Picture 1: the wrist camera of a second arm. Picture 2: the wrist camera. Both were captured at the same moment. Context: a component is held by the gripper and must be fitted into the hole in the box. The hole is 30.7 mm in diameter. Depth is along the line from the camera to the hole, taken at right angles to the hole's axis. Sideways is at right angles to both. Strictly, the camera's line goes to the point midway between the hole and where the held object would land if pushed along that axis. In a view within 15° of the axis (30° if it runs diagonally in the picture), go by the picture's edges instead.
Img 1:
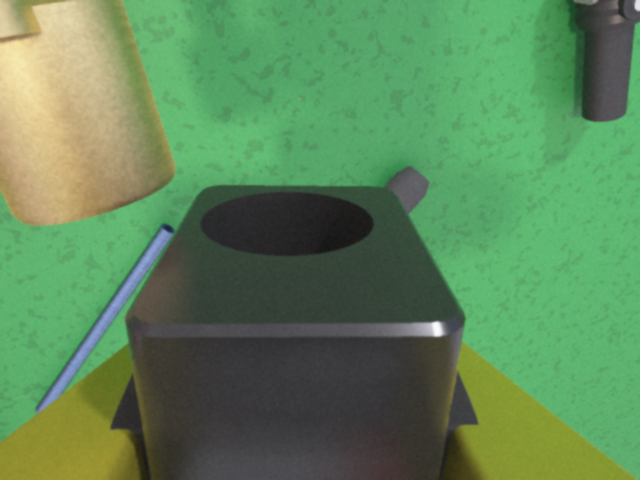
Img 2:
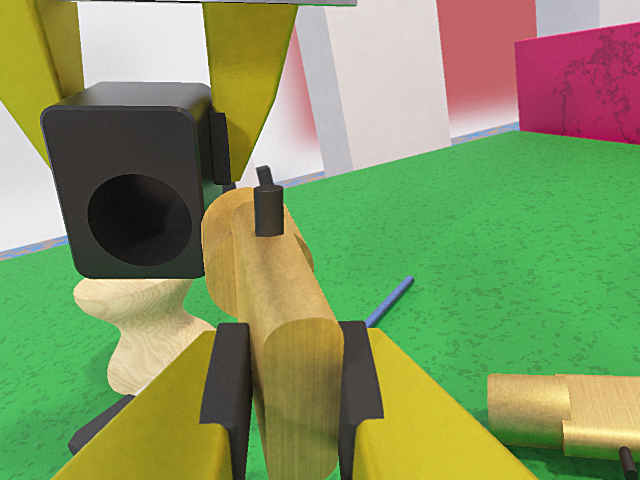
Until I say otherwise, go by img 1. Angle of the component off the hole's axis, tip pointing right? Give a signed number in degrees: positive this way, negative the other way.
11.7
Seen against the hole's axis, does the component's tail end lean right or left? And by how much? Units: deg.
11.7° left
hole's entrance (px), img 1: [288, 218]
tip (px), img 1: [100, 193]
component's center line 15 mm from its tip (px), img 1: [65, 106]
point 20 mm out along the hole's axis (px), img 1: [287, 104]
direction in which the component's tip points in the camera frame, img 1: [0.18, 0.89, 0.42]
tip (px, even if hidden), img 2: [246, 228]
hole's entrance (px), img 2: [140, 222]
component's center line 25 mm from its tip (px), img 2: [259, 268]
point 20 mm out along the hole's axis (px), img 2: [119, 254]
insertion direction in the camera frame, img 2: [-0.05, -0.46, 0.89]
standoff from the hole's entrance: 4 mm
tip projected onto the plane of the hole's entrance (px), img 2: [248, 222]
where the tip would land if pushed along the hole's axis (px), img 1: [104, 217]
